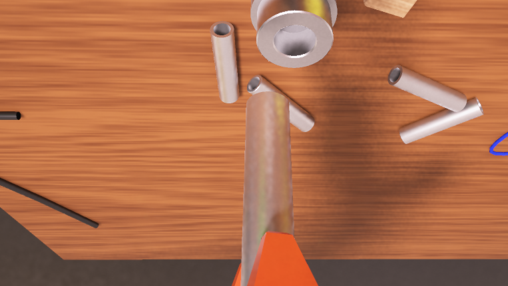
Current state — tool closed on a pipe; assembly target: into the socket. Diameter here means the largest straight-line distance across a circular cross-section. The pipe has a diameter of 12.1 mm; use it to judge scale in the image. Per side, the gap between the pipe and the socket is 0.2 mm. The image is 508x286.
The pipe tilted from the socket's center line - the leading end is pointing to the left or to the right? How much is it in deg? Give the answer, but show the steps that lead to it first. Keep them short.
Leading end at [267, 105]
30 mm back along its center line: [268, 202]
If it were straight, that would be at [266, 203]
The difference has a component of 1.3 px to the right
At about 4.12 px/mm, that's 1.3 / 4.12 = 0.3 mm
Its tail end leans asin(0.3 / 30) = 1° that way, so its leading end points to the left
Final answer: Left, 1°
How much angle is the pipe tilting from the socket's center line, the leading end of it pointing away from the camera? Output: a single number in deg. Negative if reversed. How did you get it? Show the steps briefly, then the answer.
If it were straight, the pipe would be seen about 52° from end-on
It's seen about 52° from end-on
Its tail end leans 52 - 52 = 0°
Final answer: 0
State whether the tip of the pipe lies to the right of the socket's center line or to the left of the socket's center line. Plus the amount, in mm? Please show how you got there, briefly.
Leading end at [267, 105], socket at [294, 42]
Gap along the axis ≈ 19.9 mm
Pushed straight in, it lands at [268, 53]
Its miss has a component of 26.8 px to the left
Scale that way ≈ 3.31 px/mm
Offset = 26.8 / 3.31 = 8.1 mm
Final answer: Left, 8.1 mm
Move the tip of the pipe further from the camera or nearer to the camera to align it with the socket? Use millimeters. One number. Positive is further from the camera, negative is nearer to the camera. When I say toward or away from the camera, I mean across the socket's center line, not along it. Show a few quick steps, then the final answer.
Leading end at [267, 105], socket at [294, 42]
Gap along the axis ≈ 19.9 mm
Pushed straight in, it lands at [268, 53]
Its miss has a component of 11.3 px further from the camera
Scale that way ≈ 2.41 px/mm
Offset = 11.3 / 2.41 = 4.7 mm
Final answer: -4.7
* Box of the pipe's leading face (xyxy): [246, 91, 289, 118]
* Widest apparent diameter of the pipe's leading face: 43 px
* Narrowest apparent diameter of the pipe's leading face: 27 px
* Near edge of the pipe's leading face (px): [266, 91]
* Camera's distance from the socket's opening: 13.3 cm
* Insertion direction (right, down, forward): [-0.01, -0.83, 0.55]
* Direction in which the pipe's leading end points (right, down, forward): [-0.02, -0.83, 0.56]
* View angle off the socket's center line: 44°
